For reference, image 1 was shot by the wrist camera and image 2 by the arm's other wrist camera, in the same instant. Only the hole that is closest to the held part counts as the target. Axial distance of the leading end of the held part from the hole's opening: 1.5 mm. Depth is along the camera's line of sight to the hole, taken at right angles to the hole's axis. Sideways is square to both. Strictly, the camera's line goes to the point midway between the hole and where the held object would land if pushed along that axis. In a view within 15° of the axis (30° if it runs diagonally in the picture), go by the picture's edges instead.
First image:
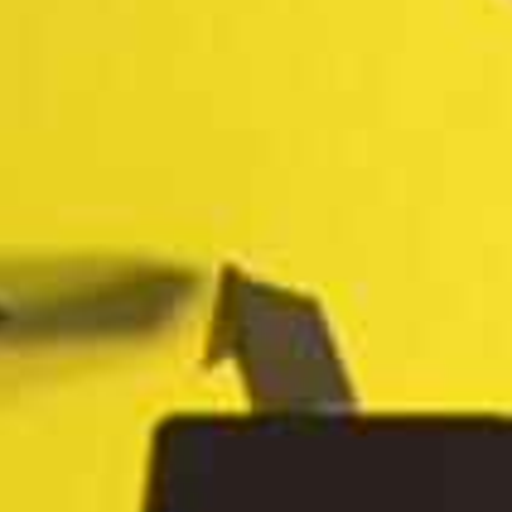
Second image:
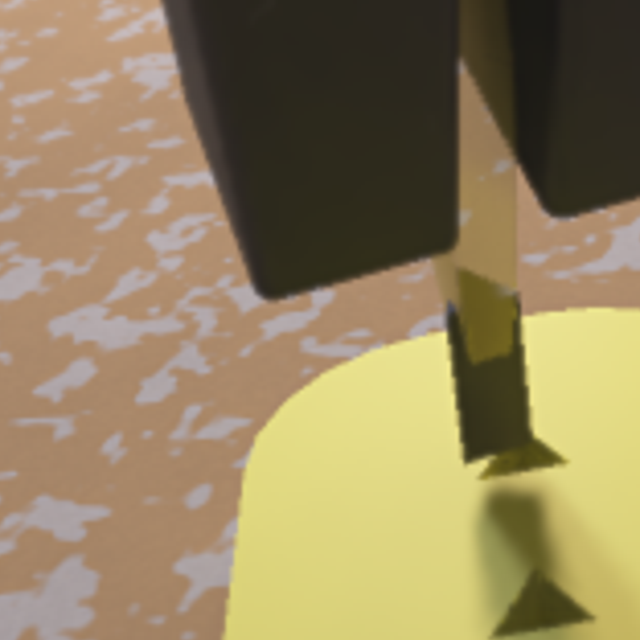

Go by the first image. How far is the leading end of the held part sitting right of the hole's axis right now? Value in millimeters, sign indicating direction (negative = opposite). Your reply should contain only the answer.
0.7
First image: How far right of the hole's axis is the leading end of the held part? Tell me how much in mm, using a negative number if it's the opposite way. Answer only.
0.7
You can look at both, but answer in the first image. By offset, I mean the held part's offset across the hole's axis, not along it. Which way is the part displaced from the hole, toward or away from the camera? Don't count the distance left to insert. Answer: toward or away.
toward
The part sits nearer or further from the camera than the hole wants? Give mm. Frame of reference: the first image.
Nearer, 1.3 mm.
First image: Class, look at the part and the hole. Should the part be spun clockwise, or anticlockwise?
clockwise
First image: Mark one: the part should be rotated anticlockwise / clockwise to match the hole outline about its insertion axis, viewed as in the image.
clockwise
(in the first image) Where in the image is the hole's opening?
[244, 318]
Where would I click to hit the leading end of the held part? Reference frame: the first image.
[258, 306]
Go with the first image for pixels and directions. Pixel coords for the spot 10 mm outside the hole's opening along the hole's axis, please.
[338, 470]
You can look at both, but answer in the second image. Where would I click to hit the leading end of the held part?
[490, 441]
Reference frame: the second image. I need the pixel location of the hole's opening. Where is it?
[521, 455]
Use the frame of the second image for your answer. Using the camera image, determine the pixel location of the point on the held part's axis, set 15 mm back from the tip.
[465, 219]
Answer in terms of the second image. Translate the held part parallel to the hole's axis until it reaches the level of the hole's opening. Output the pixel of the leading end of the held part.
[495, 463]
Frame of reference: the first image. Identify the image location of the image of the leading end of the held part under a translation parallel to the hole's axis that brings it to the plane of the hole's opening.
[245, 286]
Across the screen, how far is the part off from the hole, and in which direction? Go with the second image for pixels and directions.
1.5 mm to the left
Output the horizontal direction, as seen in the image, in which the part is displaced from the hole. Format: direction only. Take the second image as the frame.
left
